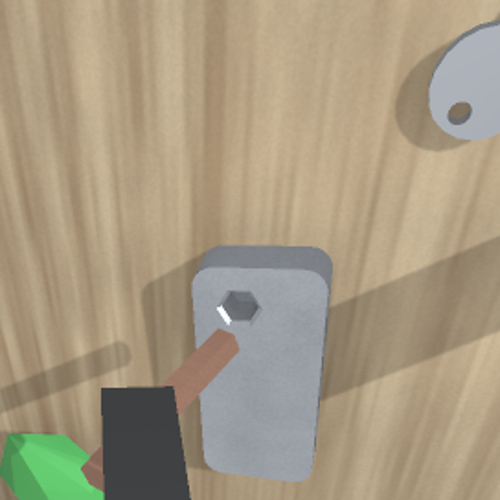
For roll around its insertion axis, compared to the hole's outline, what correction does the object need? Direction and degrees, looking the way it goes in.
Counterclockwise 9°

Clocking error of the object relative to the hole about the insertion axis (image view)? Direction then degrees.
CW 9 deg

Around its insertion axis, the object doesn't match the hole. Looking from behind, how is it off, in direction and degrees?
Clockwise by 9°

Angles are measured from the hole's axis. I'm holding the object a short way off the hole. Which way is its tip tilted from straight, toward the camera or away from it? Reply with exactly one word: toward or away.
toward

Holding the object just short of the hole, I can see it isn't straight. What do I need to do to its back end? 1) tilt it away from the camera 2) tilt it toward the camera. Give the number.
2

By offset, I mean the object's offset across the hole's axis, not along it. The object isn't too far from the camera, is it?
Yes, it is.

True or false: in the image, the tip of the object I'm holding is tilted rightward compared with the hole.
True

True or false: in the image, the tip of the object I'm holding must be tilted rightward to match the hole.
False
